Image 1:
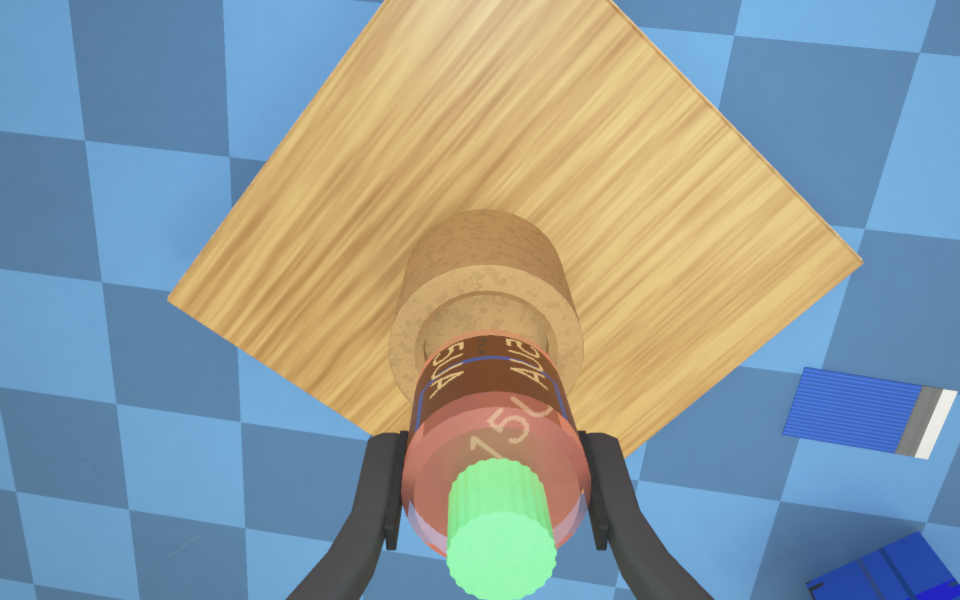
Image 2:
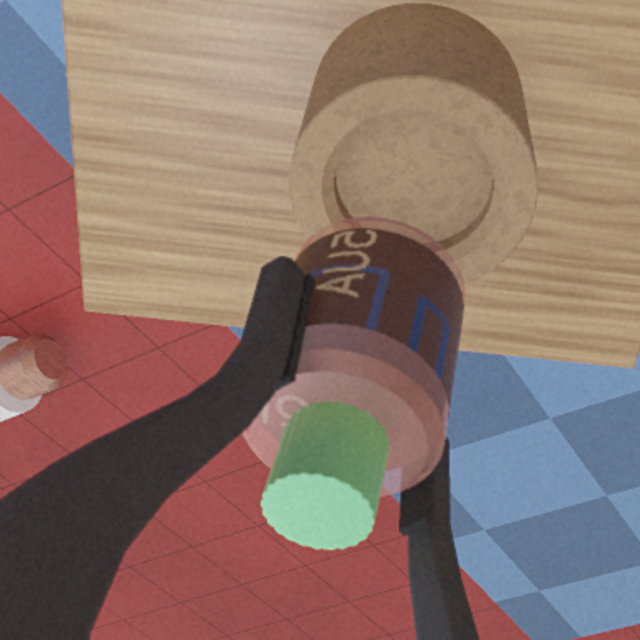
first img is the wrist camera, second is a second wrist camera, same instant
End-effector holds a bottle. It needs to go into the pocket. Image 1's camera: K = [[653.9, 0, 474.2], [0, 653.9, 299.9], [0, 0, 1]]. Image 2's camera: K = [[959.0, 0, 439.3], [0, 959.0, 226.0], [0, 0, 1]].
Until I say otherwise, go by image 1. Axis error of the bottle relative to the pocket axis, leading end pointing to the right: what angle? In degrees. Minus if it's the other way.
-1

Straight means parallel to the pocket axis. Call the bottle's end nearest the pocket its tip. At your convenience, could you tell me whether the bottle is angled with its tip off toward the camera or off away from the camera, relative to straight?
Away

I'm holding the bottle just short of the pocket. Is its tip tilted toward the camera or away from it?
Away from the camera.

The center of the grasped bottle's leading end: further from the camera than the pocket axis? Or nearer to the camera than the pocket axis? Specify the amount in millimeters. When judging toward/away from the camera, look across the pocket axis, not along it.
5.8 mm nearer

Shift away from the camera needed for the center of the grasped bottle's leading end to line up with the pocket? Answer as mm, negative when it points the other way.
5.8
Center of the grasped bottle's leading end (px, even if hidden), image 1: (488,392)
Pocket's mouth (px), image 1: (486,355)
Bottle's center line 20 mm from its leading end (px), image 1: (492,448)
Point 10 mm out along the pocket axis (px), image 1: (486,379)
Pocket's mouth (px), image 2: (413,193)
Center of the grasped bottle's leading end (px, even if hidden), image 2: (380,282)
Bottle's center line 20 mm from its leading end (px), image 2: (356,367)
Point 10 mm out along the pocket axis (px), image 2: (412,221)
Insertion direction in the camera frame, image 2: [0.00, -0.52, 0.85]
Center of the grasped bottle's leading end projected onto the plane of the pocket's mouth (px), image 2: (386,208)
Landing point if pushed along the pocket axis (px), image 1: (486,333)

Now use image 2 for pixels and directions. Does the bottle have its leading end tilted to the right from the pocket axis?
Yes

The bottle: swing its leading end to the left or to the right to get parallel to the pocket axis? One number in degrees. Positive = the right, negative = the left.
-6
